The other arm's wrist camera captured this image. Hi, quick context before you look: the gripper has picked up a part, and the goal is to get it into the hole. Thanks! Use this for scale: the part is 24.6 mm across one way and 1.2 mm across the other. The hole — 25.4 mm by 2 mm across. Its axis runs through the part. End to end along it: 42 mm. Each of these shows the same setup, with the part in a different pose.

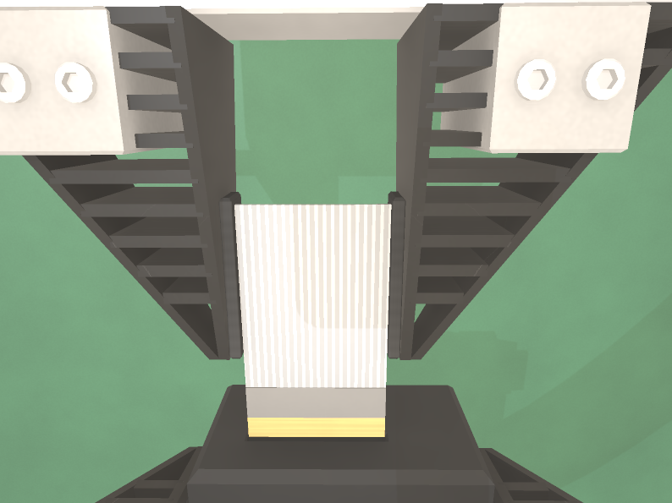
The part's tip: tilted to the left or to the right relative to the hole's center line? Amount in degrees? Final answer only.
0°
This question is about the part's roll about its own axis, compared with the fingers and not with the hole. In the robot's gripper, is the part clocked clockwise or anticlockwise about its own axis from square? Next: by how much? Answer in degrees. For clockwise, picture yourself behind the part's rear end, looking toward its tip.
0°
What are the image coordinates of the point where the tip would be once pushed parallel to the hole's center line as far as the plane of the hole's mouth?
[316, 436]
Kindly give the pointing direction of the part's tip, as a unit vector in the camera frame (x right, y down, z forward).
[0.00, 0.96, 0.27]
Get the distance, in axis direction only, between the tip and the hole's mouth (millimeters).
0.4

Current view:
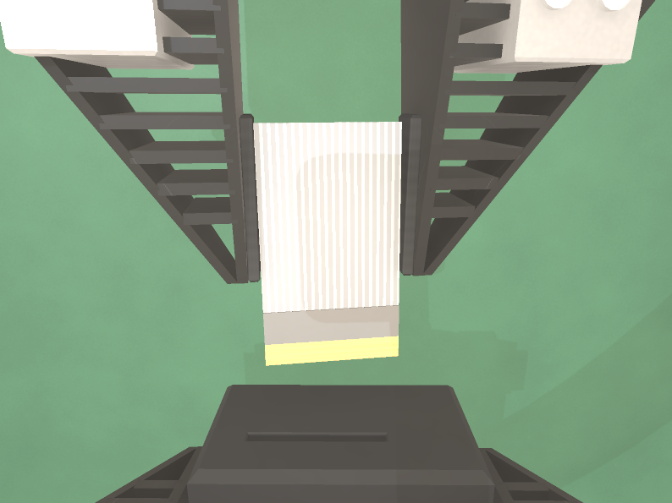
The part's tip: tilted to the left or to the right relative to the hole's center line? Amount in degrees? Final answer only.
1° right
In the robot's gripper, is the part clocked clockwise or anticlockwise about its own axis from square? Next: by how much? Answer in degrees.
0°
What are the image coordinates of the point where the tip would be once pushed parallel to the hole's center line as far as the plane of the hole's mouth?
[333, 419]
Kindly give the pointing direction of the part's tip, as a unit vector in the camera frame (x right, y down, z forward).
[0.02, 0.97, 0.22]
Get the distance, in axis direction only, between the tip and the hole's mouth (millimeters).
12.9

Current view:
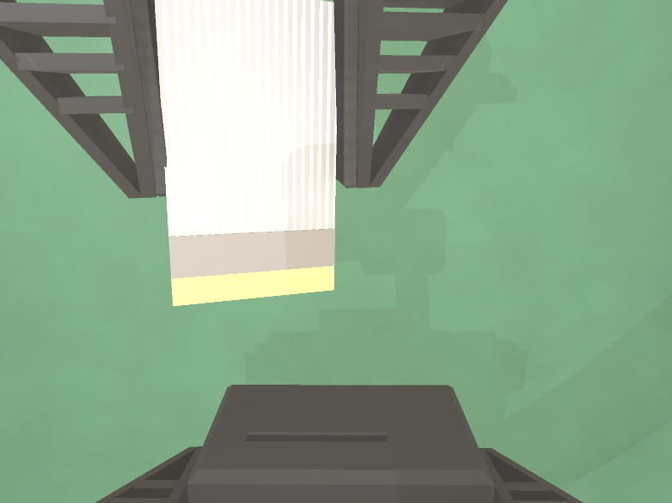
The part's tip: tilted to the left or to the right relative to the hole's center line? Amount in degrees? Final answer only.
2° left
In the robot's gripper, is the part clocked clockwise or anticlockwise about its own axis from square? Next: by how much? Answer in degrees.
11° anticlockwise
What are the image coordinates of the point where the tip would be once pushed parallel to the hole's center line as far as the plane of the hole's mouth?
[266, 459]
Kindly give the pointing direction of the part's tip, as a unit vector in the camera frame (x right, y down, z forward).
[-0.02, 0.98, 0.22]
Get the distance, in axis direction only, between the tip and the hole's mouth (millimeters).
29.7

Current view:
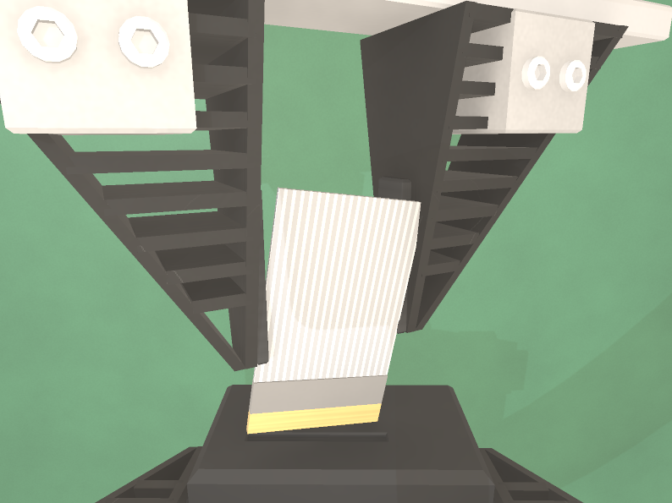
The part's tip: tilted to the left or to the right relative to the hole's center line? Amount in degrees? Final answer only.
9° left
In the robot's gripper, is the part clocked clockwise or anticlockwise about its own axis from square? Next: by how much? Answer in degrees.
7° clockwise
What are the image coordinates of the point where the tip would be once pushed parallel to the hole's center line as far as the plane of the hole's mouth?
[315, 437]
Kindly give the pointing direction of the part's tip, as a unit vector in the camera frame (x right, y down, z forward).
[-0.16, 0.94, 0.29]
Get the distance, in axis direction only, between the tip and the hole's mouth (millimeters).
2.6

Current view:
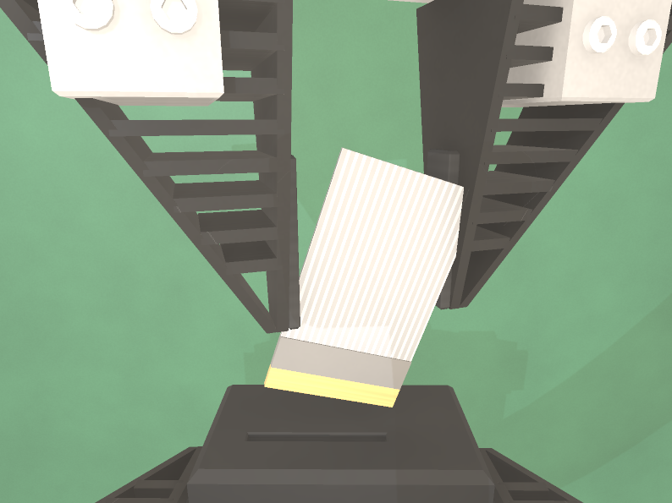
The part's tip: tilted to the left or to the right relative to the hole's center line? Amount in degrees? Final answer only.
18° left
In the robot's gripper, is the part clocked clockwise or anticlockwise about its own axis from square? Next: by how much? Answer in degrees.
6° clockwise
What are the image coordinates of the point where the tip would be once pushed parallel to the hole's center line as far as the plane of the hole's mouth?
[330, 431]
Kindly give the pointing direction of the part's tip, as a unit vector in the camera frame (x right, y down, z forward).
[-0.31, 0.91, 0.27]
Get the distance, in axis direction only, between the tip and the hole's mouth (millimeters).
7.7

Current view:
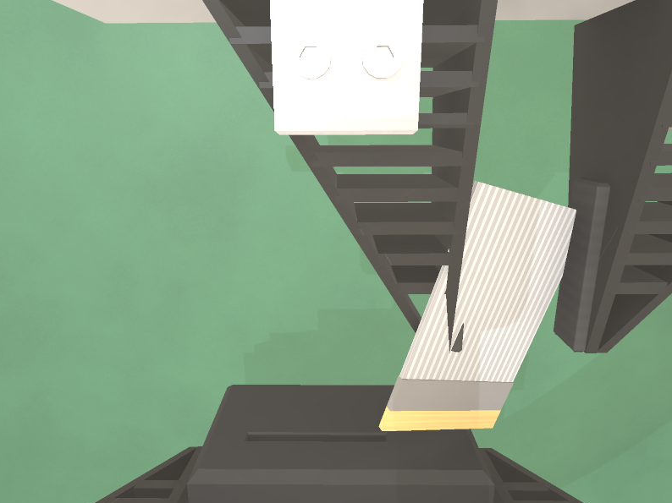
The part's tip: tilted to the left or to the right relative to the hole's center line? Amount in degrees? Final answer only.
17° left
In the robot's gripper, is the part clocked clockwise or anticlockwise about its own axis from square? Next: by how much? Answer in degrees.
23° anticlockwise
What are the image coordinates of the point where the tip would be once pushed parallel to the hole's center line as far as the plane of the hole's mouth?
[438, 444]
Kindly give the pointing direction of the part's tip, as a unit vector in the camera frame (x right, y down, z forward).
[-0.29, 0.92, 0.27]
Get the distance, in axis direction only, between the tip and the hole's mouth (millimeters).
3.5

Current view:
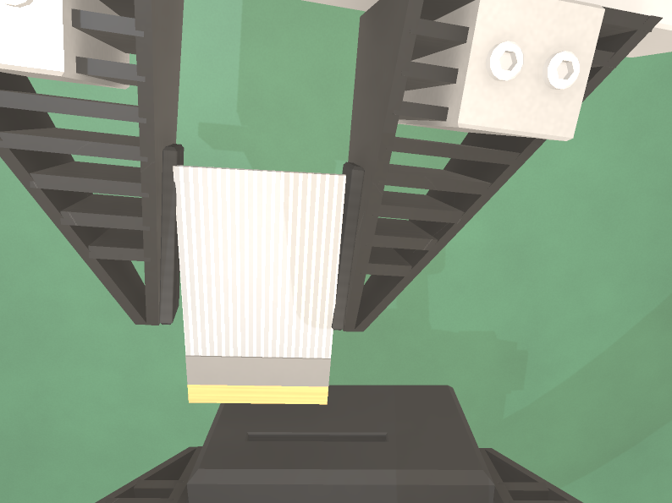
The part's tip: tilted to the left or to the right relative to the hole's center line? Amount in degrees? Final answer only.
3° left
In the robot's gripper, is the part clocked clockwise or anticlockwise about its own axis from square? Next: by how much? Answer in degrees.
5° clockwise
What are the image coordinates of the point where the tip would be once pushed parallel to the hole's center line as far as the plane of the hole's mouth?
[260, 433]
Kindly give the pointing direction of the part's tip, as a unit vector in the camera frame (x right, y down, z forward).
[-0.07, 0.91, 0.40]
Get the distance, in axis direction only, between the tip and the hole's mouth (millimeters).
6.8

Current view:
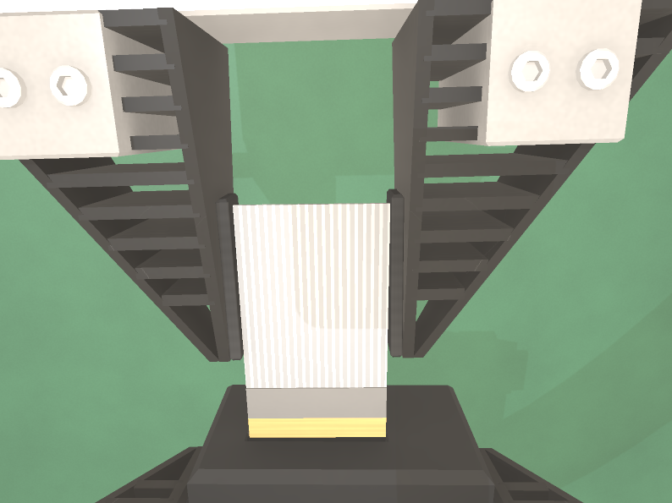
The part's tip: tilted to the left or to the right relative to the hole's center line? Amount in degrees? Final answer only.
1° right
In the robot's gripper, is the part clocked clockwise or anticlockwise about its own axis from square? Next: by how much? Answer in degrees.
0°
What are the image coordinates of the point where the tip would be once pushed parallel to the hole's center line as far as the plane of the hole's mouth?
[317, 437]
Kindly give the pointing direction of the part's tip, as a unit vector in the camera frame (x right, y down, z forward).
[0.01, 0.96, 0.27]
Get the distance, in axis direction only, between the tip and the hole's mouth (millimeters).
0.5
